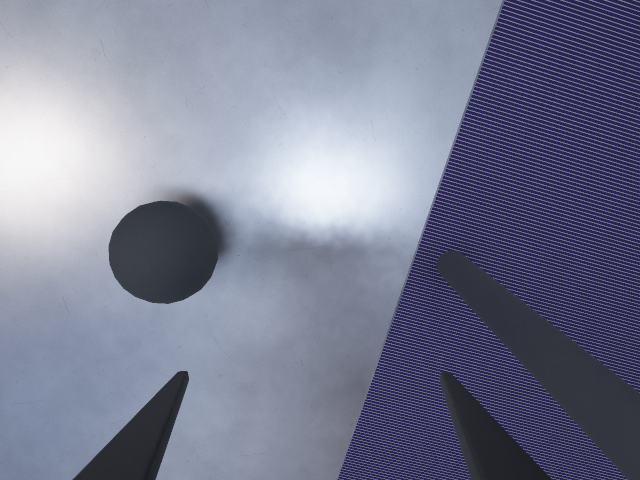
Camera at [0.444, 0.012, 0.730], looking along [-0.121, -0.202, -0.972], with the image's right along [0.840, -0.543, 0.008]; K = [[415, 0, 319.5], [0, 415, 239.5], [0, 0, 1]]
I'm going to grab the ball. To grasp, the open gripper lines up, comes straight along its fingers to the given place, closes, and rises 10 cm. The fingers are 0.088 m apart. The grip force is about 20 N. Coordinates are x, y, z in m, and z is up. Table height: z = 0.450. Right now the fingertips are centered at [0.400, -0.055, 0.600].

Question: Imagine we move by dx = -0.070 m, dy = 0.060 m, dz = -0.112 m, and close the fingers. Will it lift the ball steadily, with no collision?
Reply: Yes.

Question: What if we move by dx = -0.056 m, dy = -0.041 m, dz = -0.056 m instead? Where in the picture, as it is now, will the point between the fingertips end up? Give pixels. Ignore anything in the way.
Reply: [267, 429]

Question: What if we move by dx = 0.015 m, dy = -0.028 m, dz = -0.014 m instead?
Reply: [384, 390]
